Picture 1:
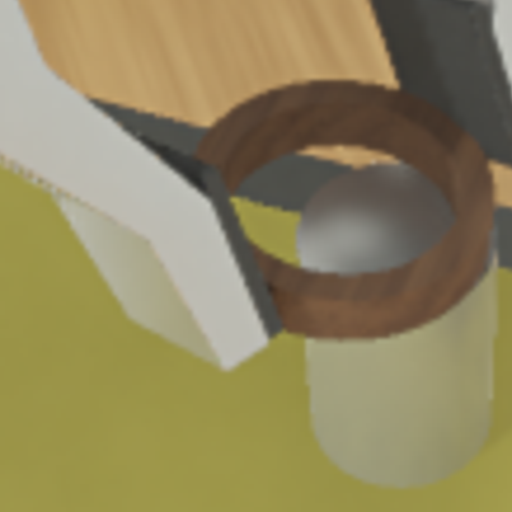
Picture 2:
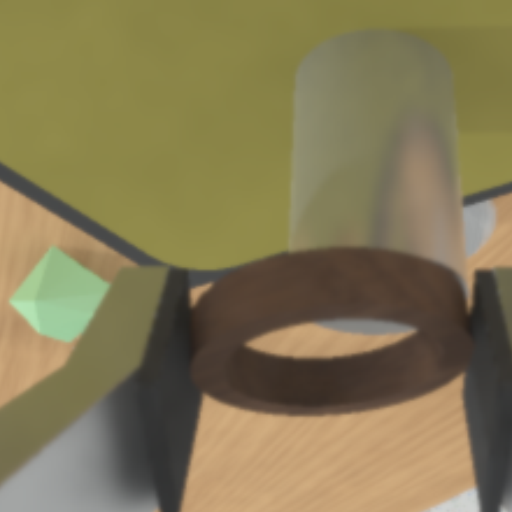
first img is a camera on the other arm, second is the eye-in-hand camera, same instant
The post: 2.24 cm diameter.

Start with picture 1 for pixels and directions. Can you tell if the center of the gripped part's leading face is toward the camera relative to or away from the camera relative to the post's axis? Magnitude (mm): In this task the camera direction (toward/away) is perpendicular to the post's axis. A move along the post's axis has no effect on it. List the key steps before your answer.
Picture 1: leading end at (341, 229), post at (397, 236)
Picture 2: leading end at (329, 314), post at (377, 297)
Let g be the gap along the axis, d the offset away from picture 1's camera, and s the offset to the right in picture 1
s ≈ -6.1 mm
In picture 1 it looks 0.9 mm out along the axis: 0.64 g + 0.77 d + 0.02 s = 0.9
In picture 2 it looks 2.0 mm out along the axis: 0.89 g - 0.34 d + 0.29 s = 2.0
Solving: g = 3.6 mm, d = -1.7 mm
=> 1.7 mm toward

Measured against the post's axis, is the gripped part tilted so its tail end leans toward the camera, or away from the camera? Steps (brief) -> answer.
If it were straight, the gripped part would be seen about 40° from end-on
It's seen about 43° from end-on
Its tail end leans 43 - 40 = 3° away from the camera, so its leading end points toward the camera
=> away
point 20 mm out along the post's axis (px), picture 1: (394, 111)
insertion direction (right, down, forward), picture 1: [-0.06, 0.54, 0.84]
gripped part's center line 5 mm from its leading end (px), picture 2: (332, 353)
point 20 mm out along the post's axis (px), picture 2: (380, 457)
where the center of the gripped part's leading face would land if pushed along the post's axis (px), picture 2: (329, 288)
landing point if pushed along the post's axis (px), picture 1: (342, 250)
